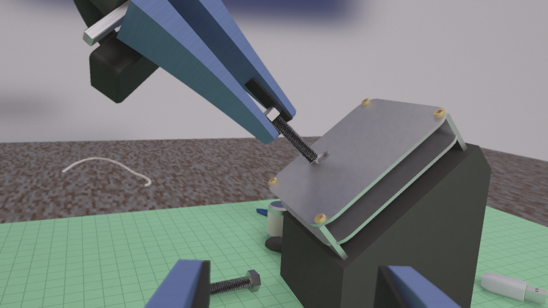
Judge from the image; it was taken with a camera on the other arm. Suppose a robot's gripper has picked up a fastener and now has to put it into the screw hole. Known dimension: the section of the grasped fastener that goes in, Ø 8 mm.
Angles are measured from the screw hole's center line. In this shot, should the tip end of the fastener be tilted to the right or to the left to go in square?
It should be tilted to the left.
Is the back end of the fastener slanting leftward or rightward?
It slants leftward.
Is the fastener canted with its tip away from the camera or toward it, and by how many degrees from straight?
Tip toward the camera, 7°
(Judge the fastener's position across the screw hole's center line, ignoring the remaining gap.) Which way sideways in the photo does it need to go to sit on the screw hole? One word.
right
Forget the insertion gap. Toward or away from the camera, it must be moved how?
Toward the camera
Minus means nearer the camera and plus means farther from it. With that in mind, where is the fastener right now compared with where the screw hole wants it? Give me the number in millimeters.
+2.7 mm
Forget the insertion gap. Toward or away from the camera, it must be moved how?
Toward the camera
